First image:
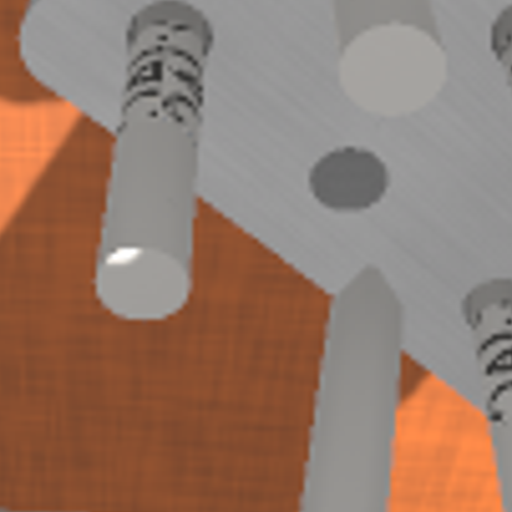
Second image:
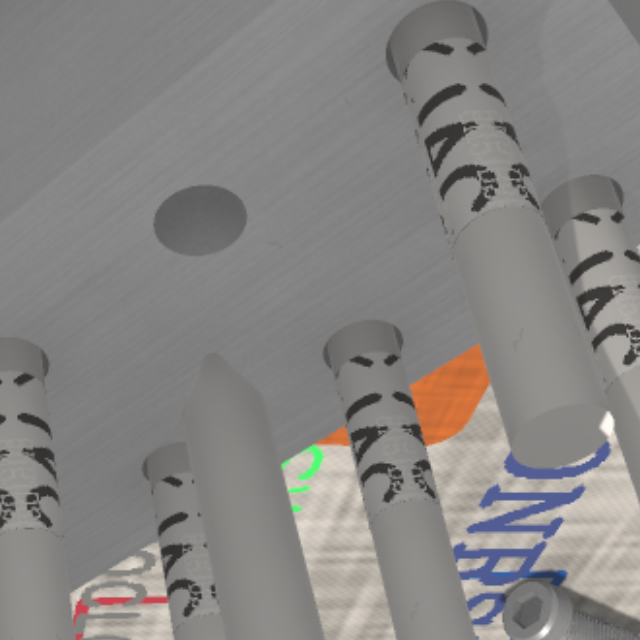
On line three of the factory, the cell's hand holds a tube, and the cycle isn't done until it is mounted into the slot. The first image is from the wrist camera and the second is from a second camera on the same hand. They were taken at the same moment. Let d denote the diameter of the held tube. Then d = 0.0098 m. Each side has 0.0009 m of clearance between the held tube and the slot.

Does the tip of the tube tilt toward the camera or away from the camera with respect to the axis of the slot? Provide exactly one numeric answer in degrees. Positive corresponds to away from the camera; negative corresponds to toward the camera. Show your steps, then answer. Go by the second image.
Tip at (212, 361)
30 mm back along its center line: (255, 554)
If it were straight, that would be at (253, 577)
The difference has a component of 19.5 px toward the camera
At about 4.92 px/mm, that's 19.5 / 4.92 = 4.0 mm
Its rear end leans asin(4.0 / 30) = 8° that way, so its tip points away from the camera
So: 8
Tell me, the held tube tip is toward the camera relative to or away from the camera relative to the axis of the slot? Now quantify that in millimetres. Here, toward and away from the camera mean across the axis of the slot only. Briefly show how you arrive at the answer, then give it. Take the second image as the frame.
The second image: tip at (212, 361), slot at (200, 221)
The first image: tip at (371, 272), slot at (349, 180)
Let g be the gap along the axis, d the offset away from the second image's camera, and s the offset to the right in the second image
s ≈ -1.8 mm
In the second image it looks 15.5 mm out along the axis: 0.71 g + 0.71 d = 15.5
In the first image it looks 1.9 mm across the axis (right is positive): 0.99 d - 0.1 s = 1.9
Solving: g = 20.1 mm, d = 1.7 mm
So: Away, 1.7 mm
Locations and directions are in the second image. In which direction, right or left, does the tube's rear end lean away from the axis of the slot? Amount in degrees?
Right, 1°
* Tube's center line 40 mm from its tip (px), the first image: (346, 490)
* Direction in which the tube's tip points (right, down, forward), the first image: [0.13, -0.77, 0.63]
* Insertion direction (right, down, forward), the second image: [-0.18, -0.88, 0.45]
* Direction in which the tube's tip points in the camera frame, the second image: [-0.19, -0.81, 0.56]
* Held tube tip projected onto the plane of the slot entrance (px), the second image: (188, 234)
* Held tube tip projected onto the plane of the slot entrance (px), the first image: (362, 187)
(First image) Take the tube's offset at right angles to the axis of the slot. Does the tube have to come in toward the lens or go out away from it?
in
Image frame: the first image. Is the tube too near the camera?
No
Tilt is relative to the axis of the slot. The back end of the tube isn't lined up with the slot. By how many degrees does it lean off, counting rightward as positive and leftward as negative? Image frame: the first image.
-8°
